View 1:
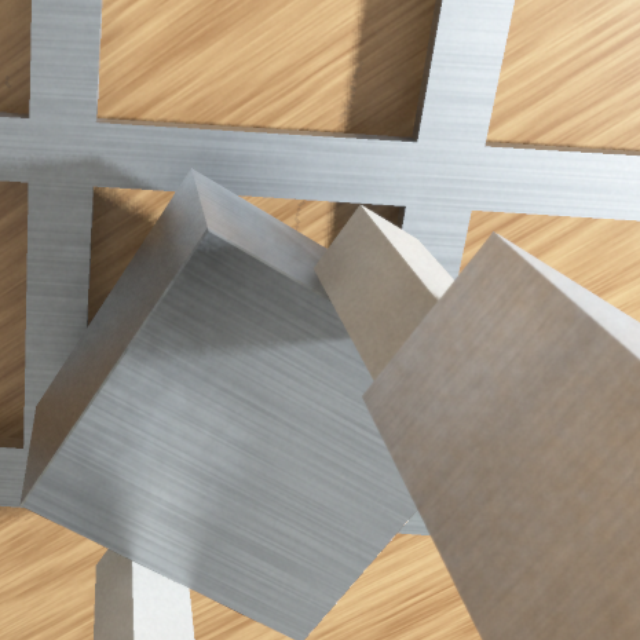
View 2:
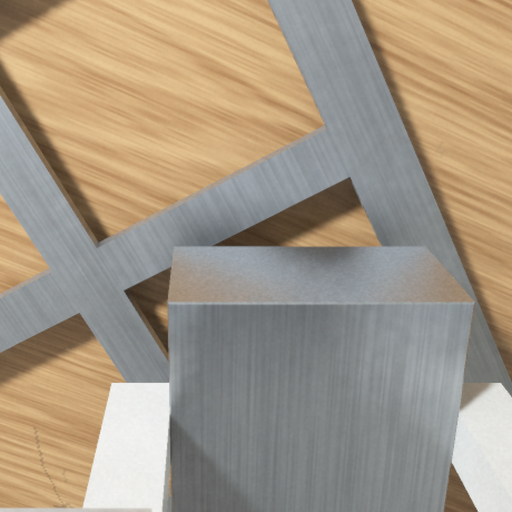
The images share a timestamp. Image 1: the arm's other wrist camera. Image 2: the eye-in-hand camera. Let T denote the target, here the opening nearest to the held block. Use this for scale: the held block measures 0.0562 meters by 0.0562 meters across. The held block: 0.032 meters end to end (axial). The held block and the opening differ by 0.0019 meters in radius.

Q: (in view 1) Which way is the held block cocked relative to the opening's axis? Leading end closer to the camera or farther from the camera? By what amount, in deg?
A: Closer, 1°

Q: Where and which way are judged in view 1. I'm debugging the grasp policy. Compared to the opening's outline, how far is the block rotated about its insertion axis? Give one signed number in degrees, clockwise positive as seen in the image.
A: 28°

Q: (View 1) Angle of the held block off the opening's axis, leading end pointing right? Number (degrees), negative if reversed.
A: -2

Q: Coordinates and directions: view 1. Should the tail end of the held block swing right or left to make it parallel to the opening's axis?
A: Left
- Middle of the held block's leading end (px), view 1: [235, 361]
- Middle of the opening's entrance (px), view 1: [233, 337]
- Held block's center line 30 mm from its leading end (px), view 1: [257, 448]
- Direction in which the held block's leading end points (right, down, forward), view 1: [0.00, -0.37, 0.93]
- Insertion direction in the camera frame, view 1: [0.04, -0.36, 0.93]
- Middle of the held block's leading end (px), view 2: [294, 358]
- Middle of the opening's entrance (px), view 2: [287, 334]
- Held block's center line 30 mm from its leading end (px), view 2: [311, 428]
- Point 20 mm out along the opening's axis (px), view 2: [298, 375]
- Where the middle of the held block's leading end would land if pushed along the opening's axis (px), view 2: [288, 336]
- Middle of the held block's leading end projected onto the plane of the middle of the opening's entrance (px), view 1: [230, 336]
